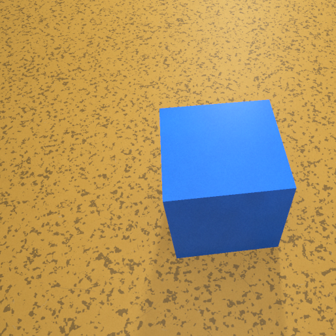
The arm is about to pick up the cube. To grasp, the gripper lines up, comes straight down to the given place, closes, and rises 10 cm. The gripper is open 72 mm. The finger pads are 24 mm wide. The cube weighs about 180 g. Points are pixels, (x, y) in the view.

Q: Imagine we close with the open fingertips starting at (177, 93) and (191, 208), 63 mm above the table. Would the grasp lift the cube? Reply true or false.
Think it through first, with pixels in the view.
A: Way in: clear.
Between the pads: nothing. They close 4 mm short of it.
Answer: false
